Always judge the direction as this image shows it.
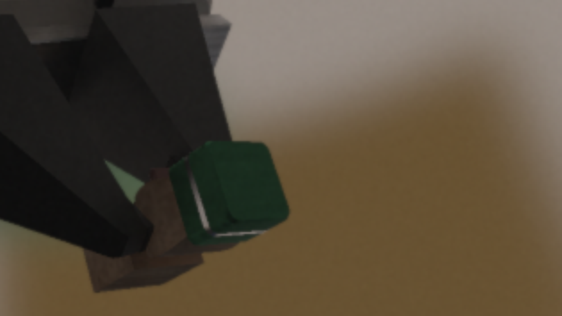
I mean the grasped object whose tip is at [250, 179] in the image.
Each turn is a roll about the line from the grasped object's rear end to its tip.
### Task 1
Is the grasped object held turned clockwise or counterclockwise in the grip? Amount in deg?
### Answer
Clockwise, 9 deg
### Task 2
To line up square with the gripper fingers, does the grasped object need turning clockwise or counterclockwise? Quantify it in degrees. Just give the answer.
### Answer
Counterclockwise, 9 deg
